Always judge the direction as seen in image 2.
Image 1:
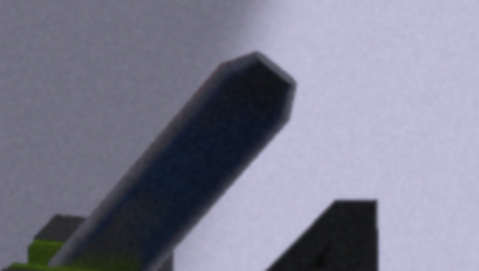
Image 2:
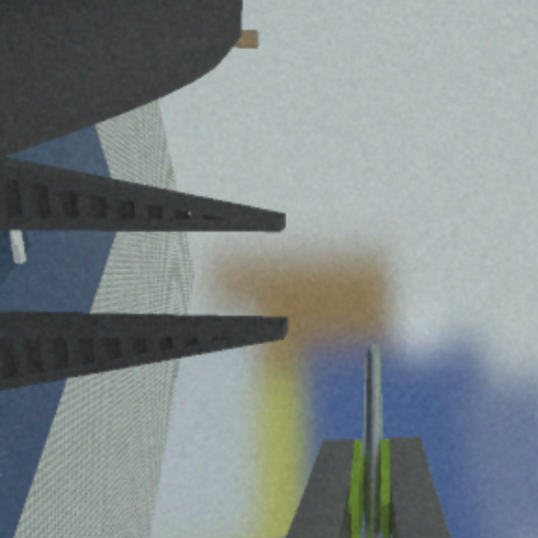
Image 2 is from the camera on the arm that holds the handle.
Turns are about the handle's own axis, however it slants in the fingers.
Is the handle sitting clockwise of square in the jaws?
Yes
